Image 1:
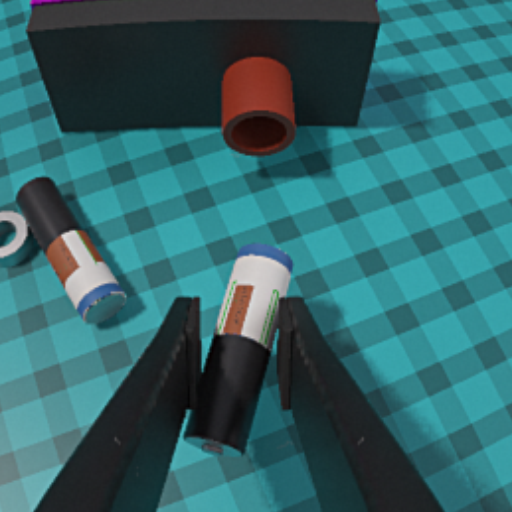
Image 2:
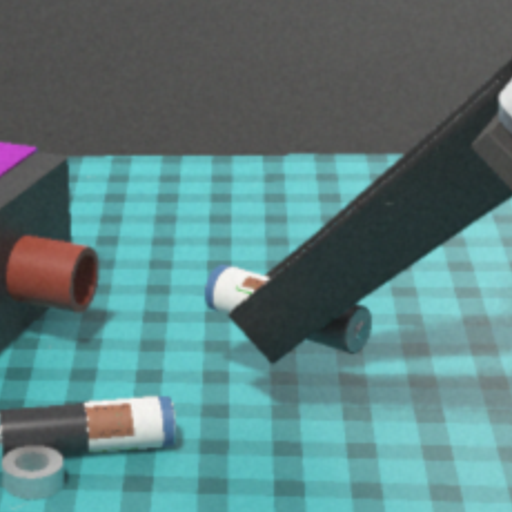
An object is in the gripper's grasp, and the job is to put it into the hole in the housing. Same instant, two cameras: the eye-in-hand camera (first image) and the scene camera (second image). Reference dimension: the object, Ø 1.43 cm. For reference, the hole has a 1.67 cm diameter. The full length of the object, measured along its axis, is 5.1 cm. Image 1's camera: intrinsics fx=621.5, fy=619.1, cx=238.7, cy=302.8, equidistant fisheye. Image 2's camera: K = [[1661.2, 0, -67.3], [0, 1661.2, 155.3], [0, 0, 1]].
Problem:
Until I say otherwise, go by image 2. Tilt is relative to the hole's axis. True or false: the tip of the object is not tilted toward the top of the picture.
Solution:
False

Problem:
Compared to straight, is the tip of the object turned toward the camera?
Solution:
No

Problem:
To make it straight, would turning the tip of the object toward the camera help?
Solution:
Yes

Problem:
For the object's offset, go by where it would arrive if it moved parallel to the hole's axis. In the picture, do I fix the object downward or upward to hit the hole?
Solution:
Fix it downward in the picture.

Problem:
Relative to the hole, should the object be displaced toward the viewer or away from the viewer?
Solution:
Away from the viewer

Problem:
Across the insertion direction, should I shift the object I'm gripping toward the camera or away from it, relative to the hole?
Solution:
I should shift it away from the camera.

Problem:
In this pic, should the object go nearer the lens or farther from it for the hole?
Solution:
Farther
